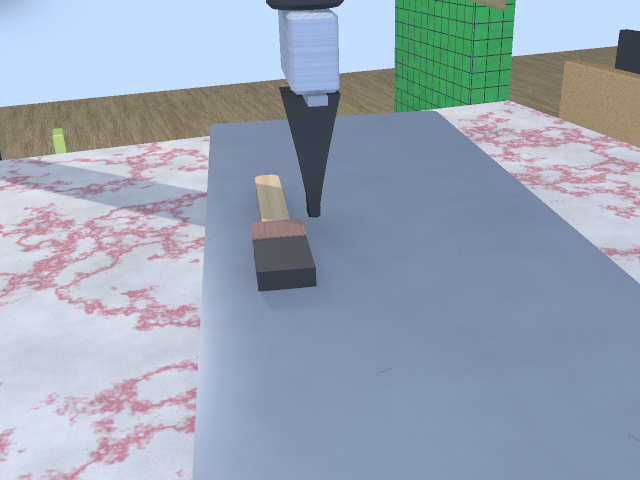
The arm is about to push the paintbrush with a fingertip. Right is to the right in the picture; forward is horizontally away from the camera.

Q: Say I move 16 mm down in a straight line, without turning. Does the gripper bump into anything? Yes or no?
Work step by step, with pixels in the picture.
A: Path of the gripper's tip: (313, 213) to (314, 235)
Height above the table: 8 mm to -7 mm
After 9 mm, a finger hits the table at (319, 225).
Answer: Yes
